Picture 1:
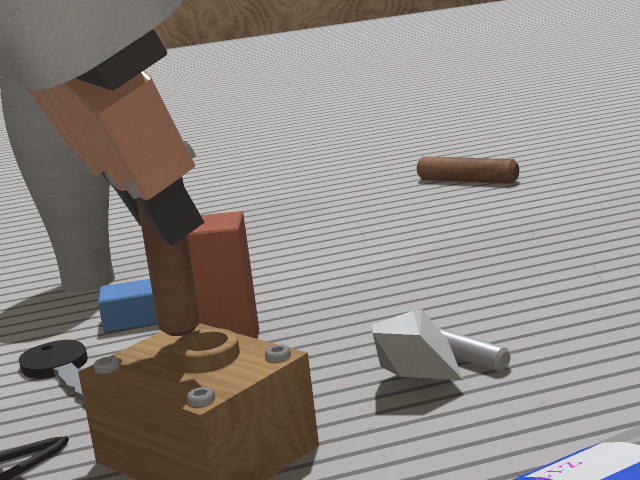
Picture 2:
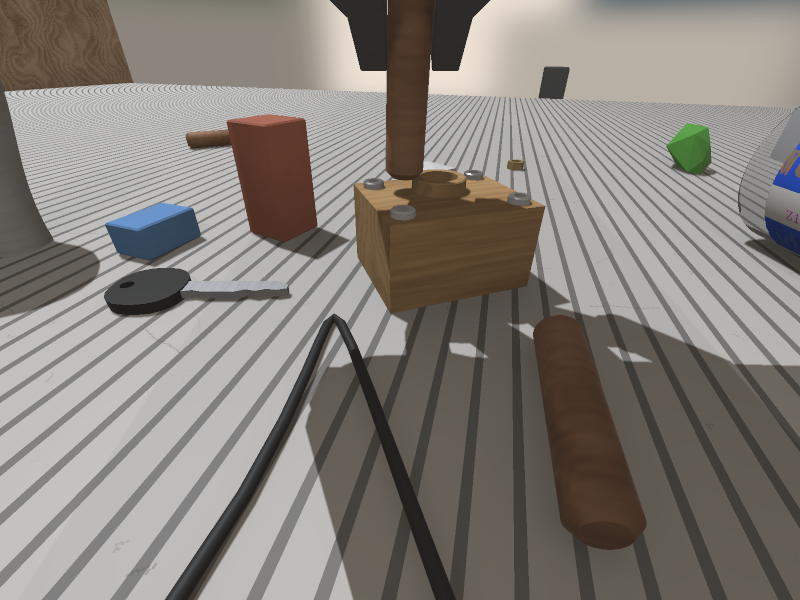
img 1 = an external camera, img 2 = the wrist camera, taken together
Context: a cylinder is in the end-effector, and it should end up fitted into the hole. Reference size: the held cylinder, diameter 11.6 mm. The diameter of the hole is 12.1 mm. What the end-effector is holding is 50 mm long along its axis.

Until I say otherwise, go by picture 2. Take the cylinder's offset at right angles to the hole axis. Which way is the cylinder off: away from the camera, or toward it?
toward

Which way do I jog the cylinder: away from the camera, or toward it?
away

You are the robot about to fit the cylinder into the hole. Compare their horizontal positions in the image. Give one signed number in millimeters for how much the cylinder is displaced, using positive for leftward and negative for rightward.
+11.1 mm

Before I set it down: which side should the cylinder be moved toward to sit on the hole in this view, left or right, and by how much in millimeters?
Right, 11.1 millimeters
